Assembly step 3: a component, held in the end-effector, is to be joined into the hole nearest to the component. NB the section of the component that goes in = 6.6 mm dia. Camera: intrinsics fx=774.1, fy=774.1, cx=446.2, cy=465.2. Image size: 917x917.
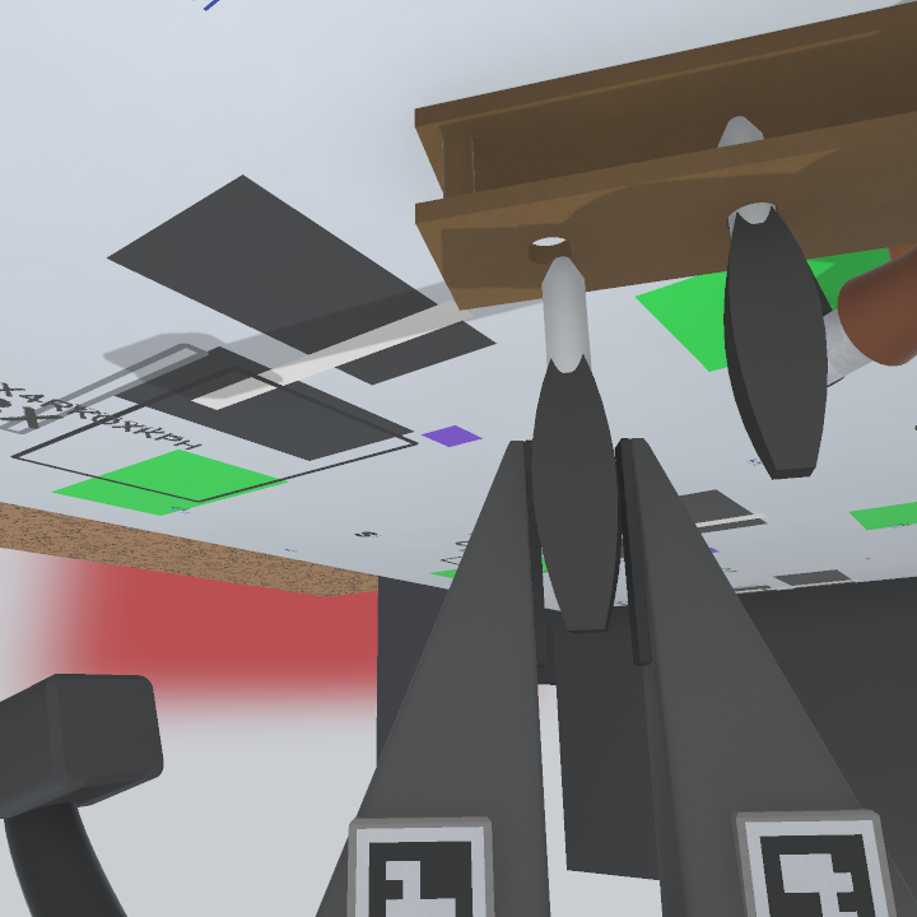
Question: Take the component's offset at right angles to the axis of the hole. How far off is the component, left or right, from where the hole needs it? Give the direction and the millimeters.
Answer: 1.8 mm right
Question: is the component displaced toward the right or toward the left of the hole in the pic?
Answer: toward the right
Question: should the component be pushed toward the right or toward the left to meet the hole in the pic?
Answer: toward the left
